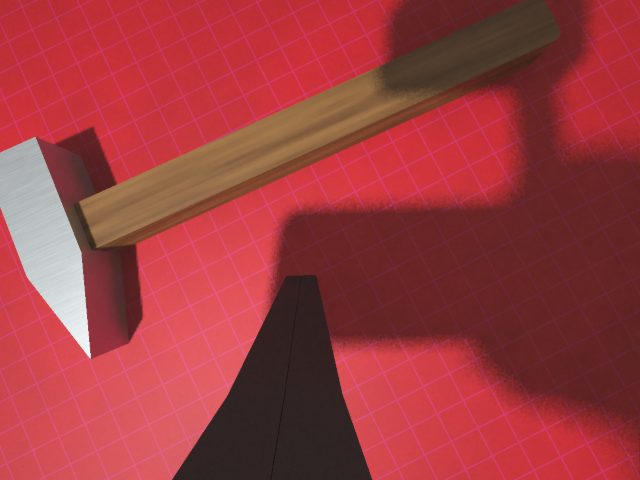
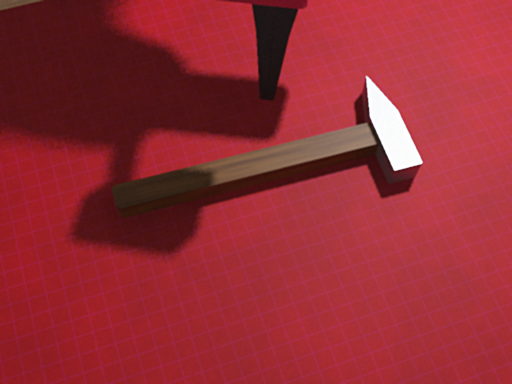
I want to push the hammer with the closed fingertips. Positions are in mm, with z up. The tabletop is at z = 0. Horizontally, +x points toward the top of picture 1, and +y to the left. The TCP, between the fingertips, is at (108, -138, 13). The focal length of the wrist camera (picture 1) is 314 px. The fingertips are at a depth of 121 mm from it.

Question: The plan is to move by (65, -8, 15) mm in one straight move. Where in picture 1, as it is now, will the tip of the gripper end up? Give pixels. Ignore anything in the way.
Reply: (321, 96)

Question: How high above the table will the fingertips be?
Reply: 28 mm

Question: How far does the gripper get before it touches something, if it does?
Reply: All the way

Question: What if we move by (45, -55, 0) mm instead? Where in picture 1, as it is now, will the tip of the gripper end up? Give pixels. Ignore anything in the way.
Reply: (444, 167)

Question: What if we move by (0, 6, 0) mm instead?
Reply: (286, 282)
